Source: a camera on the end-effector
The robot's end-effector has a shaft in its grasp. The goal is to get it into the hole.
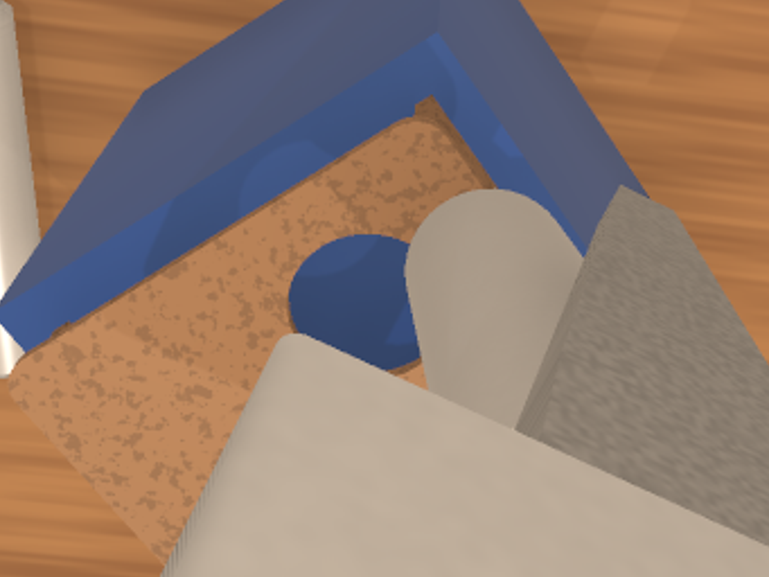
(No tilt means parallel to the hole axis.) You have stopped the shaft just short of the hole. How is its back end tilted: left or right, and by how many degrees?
Right, 5°
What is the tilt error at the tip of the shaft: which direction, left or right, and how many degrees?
Left, 5°
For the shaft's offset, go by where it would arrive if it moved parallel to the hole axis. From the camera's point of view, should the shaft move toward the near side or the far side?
Toward the far side.
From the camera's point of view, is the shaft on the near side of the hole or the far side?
The near side.
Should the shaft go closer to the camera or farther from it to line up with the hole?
Farther
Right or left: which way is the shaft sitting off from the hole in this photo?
right
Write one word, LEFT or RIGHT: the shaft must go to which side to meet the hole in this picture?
LEFT
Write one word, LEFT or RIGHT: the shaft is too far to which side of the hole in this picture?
RIGHT
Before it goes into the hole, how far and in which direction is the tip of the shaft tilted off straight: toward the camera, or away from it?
11° away from the camera
